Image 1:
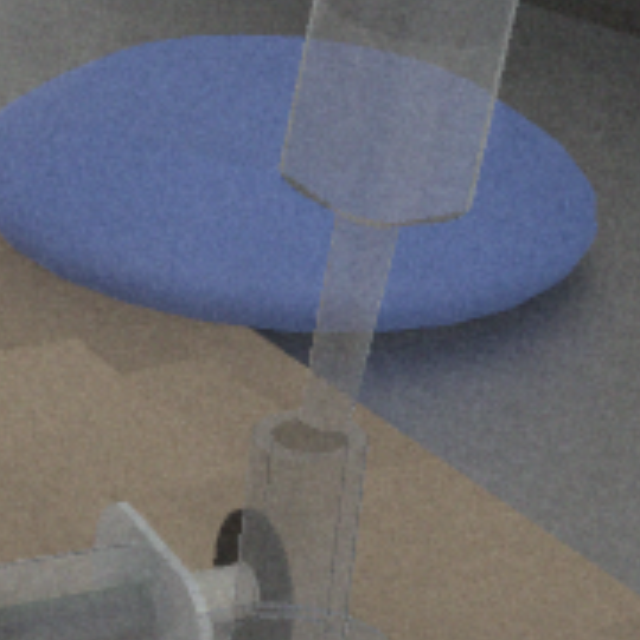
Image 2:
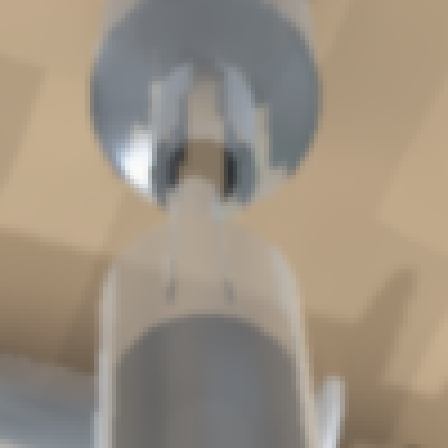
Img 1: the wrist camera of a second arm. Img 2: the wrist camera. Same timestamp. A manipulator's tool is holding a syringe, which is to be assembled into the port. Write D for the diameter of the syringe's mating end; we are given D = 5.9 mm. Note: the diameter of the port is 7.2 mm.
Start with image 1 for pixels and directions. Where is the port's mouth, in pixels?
[310, 435]

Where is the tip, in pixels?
[324, 419]

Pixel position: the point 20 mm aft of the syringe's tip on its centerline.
[367, 221]

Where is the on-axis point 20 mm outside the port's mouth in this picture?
[332, 235]

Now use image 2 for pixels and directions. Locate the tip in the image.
[195, 199]

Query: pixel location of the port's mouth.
[202, 174]

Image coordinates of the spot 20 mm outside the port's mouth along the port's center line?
[200, 244]

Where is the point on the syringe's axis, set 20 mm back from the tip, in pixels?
[199, 290]

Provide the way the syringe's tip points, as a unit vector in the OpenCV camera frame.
[-0.03, -0.60, 0.80]

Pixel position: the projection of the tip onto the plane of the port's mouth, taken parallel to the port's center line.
[195, 191]

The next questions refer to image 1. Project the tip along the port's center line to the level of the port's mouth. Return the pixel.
[321, 444]

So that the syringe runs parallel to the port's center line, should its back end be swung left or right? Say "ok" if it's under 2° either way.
Left

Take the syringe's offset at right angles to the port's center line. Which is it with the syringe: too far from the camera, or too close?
Too close to the camera, 1.5 mm.

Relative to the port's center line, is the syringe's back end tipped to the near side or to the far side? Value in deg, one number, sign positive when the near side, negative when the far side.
0.8

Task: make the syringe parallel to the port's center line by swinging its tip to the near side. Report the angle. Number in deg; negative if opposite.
0.8
